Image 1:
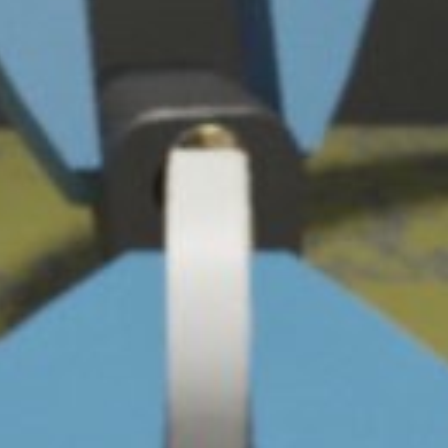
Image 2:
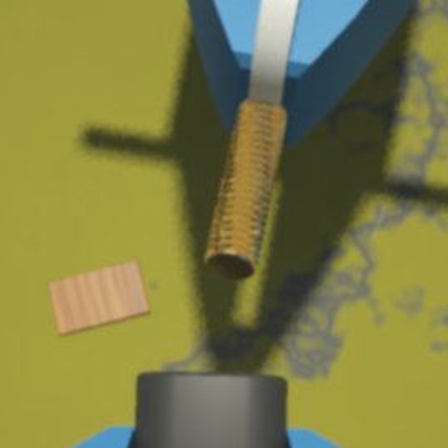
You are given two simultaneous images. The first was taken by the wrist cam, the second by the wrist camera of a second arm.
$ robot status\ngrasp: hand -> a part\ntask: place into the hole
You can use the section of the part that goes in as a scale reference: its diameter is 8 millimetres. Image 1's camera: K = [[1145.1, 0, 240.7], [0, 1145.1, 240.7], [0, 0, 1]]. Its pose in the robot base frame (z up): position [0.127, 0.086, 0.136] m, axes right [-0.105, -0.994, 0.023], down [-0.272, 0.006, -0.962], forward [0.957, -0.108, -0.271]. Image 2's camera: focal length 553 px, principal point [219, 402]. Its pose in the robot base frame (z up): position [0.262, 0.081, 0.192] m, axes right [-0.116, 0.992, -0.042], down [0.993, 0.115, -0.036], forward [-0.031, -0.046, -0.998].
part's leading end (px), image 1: [208, 160]
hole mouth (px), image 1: [190, 188]
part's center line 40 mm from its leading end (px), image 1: [208, 397]
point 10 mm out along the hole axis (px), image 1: [204, 209]
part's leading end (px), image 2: [230, 267]
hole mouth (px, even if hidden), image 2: [224, 377]
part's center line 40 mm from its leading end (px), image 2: [276, 48]
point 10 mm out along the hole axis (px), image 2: [226, 313]
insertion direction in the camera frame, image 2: [-0.03, 1.00, -0.03]
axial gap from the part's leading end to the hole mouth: 15 mm
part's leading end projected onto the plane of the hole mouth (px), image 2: [227, 373]
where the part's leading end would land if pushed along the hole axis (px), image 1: [185, 133]
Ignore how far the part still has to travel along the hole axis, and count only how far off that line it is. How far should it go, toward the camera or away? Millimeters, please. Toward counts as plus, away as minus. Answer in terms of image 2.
-6 mm
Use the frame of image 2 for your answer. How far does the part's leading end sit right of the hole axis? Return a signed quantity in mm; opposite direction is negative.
0
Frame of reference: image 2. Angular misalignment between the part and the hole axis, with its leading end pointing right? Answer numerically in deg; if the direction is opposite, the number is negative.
-10
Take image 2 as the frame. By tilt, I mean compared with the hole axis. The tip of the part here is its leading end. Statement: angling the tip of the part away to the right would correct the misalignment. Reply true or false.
true
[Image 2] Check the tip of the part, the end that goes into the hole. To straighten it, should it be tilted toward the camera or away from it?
Away from it
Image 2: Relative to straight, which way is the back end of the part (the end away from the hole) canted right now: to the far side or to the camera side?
Far side
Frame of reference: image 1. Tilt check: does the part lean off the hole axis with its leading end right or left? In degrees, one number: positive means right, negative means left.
9
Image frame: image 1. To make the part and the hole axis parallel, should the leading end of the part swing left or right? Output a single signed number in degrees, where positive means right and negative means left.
-9
